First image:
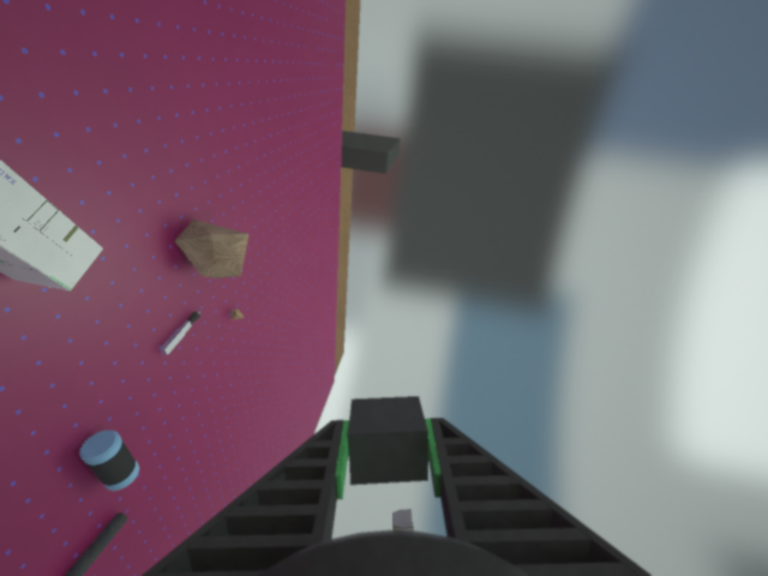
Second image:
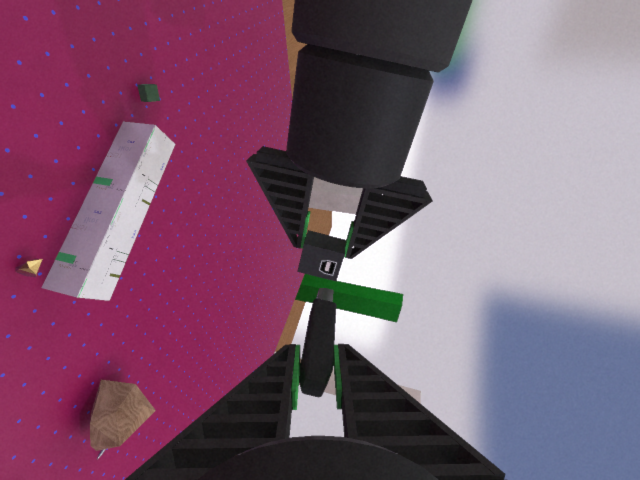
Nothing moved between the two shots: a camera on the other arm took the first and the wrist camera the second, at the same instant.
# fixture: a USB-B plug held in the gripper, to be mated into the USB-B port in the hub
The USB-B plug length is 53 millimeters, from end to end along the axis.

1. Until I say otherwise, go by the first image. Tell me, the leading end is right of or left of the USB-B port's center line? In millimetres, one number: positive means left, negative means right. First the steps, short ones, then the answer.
Leading end at (402, 518), USB-B port at (400, 457)
Gap along the axis ≈ 25.2 mm
Pushed straight in, it lands at (401, 457)
Its miss has a component of 0.8 px right
Scale that way ≈ 2.85 px/mm
Offset = 0.8 / 2.85 = 0.3 mm
=> -0.3

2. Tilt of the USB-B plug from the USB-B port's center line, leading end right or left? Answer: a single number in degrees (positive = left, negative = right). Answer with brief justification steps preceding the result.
Leading end at (402, 518)
10 mm back along its center line: (403, 541)
If it were straight, that would be at (403, 541)
The difference has a component of 0.0 px right
At about 2.7 px/mm, that's 0.0 / 2.7 = 0.0 mm
Its back end leans asin(0.0 / 10) = 0° that way
=> 0
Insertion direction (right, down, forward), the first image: [-0.02, -0.98, -0.19]
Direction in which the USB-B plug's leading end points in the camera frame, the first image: [-0.02, -0.98, -0.19]
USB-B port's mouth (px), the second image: (327, 267)
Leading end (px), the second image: (324, 293)
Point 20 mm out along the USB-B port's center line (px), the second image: (325, 287)
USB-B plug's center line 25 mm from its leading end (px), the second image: (320, 329)
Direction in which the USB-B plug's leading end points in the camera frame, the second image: [0.09, -0.44, 0.90]
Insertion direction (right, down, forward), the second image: [0.09, -0.43, 0.90]
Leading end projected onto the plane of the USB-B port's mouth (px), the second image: (328, 267)
